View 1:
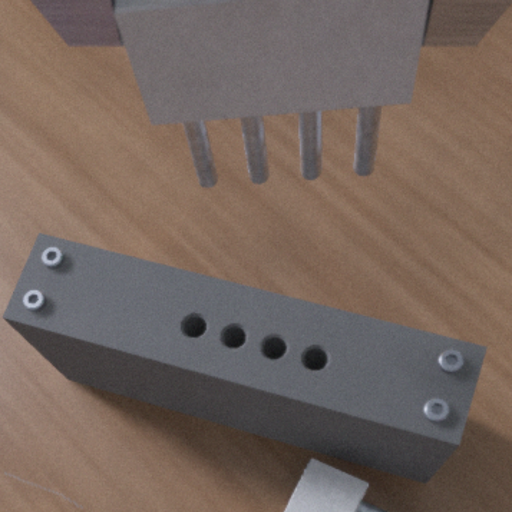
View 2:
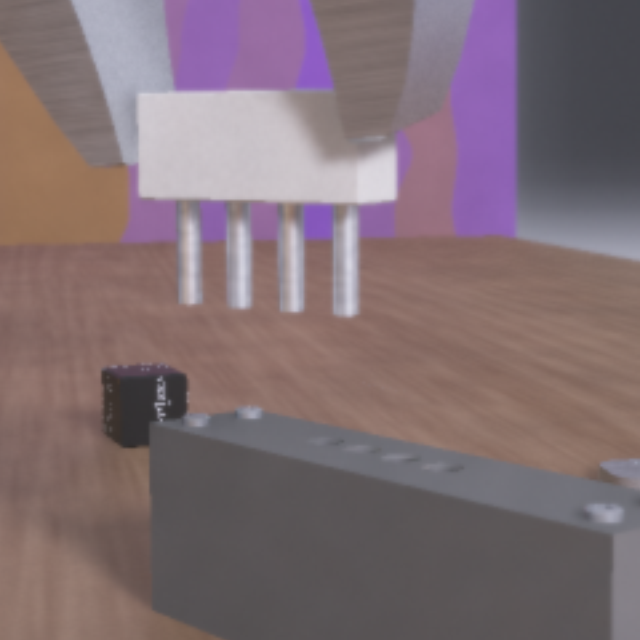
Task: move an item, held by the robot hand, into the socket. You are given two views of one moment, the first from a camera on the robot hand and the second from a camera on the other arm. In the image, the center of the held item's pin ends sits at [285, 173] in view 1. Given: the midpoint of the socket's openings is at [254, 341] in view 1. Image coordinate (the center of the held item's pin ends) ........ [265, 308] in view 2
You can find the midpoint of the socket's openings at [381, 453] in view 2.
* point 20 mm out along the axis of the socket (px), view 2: [380, 305]
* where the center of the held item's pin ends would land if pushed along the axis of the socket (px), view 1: [290, 260]
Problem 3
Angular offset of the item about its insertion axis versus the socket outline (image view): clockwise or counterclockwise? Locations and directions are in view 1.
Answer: counterclockwise
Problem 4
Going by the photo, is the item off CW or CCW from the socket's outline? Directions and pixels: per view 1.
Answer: It's off 19° CCW.
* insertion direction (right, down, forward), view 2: [0.01, 1.00, 0.08]
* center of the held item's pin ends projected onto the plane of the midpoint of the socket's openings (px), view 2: [267, 469]
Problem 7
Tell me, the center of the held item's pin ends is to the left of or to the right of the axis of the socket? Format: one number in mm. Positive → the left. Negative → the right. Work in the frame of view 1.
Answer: -8.9
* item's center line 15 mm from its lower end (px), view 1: [277, 77]
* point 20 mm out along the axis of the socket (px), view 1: [239, 276]
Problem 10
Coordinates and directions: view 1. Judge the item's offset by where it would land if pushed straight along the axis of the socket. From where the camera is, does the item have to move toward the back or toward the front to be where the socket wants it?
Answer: front
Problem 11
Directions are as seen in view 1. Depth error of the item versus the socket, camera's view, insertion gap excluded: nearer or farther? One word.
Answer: farther
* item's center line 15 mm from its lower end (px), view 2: [264, 190]
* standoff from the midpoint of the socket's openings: 20.7 mm
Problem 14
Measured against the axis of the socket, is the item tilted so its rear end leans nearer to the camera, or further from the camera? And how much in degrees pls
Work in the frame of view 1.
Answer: further, 1 degree
